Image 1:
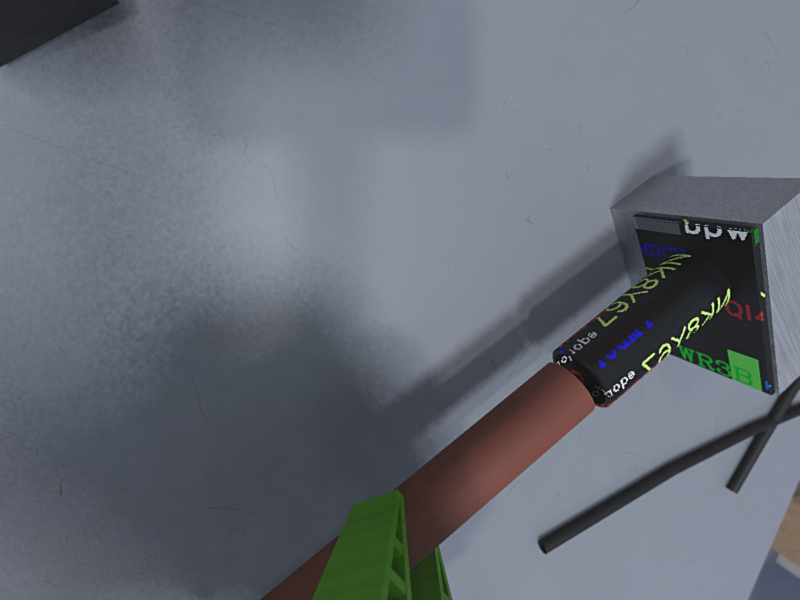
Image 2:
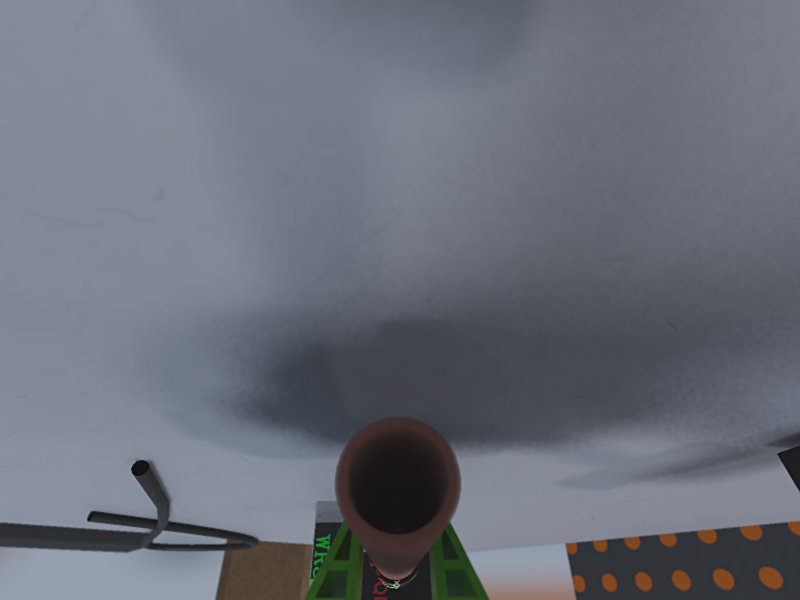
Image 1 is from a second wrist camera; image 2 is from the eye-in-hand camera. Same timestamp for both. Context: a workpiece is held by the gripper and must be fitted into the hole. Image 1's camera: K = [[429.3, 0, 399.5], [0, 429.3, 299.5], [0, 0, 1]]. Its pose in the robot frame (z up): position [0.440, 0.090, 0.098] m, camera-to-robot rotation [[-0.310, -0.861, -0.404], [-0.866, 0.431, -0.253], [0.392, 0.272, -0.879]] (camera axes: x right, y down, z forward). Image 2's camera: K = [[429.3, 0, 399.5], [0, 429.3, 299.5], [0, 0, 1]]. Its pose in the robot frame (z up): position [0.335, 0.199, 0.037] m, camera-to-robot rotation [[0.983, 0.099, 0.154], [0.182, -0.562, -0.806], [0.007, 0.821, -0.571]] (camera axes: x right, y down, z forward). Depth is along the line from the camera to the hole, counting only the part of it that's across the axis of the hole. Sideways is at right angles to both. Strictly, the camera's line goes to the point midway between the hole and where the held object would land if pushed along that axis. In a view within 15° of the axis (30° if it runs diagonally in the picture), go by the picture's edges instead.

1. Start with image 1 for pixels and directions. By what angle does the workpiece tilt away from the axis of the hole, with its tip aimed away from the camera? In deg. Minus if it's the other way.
0

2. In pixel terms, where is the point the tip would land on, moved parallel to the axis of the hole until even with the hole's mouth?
(579, 378)

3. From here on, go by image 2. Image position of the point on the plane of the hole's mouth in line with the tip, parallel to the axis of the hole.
(395, 553)

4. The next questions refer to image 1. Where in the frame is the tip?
(569, 386)

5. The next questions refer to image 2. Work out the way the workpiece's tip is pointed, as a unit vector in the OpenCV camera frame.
[-0.01, 0.57, 0.82]

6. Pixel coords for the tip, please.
(395, 552)

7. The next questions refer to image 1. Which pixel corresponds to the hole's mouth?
(579, 378)

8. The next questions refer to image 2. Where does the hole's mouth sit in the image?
(395, 553)

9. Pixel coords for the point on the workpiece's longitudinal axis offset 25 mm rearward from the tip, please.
(396, 545)

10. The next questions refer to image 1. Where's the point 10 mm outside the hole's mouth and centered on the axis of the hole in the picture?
(550, 403)

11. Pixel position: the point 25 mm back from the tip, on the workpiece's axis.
(495, 449)

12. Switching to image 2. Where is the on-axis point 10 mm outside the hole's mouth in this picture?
(395, 550)
